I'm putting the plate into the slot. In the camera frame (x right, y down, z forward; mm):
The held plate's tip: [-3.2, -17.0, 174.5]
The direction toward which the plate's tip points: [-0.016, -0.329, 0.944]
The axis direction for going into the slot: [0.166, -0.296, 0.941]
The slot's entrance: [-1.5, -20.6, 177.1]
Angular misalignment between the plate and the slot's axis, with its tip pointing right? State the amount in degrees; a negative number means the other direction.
-10
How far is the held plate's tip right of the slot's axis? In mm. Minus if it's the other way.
-1.2
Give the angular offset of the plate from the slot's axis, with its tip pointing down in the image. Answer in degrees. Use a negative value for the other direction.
-2
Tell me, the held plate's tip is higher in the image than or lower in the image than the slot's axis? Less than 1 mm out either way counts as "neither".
lower
